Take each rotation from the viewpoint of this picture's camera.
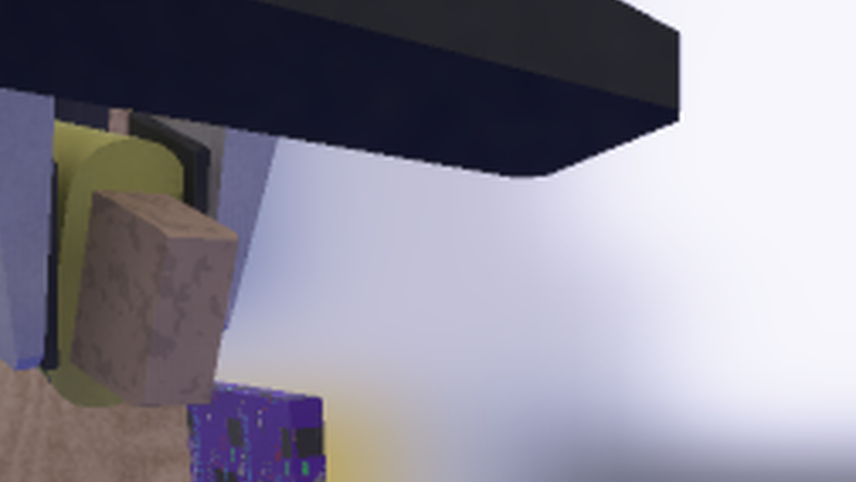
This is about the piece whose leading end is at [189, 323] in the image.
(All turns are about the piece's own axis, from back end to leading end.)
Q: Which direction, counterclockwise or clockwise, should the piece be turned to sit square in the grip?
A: Counterclockwise
